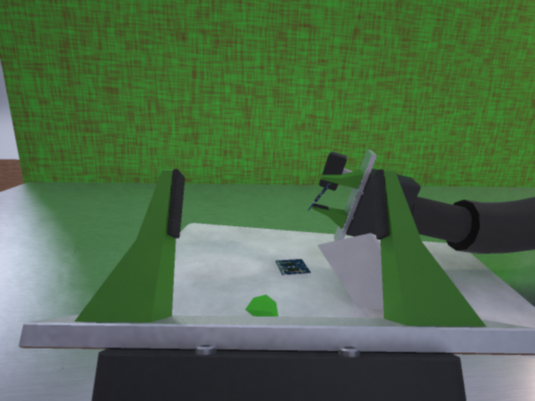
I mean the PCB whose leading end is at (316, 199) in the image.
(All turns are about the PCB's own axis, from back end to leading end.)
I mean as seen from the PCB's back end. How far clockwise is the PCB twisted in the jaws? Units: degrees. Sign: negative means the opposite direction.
-19.4
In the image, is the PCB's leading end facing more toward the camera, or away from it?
toward
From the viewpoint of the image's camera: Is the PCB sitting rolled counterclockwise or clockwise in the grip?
clockwise
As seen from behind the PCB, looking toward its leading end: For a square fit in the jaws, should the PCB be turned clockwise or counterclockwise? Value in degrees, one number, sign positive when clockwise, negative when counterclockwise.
19.4
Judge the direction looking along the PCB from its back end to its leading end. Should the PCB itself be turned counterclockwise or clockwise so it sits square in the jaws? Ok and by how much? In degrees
clockwise, 19.4°
